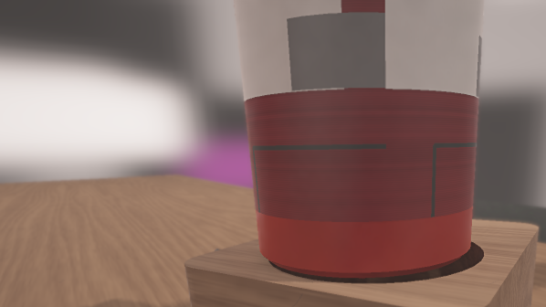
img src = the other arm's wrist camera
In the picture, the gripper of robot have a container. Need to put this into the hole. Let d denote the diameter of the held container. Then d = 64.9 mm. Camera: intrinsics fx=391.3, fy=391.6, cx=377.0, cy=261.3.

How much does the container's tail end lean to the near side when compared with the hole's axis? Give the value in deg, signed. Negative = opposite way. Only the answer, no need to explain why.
0
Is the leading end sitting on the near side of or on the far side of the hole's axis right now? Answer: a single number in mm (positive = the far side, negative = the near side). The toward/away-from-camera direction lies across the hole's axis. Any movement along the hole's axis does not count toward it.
-0.4
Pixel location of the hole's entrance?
(376, 249)
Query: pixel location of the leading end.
(366, 246)
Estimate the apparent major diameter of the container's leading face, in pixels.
195
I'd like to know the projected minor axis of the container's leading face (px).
50
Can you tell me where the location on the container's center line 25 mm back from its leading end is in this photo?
(364, 166)
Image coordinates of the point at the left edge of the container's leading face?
(270, 248)
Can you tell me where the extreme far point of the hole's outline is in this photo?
(374, 228)
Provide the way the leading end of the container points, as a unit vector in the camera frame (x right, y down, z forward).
[0.01, 0.96, 0.29]
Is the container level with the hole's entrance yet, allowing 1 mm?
Yes
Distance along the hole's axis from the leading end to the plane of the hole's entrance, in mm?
0.9 mm
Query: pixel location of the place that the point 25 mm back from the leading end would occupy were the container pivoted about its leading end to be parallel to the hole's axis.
(363, 166)
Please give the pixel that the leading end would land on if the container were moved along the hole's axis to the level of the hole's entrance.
(366, 249)
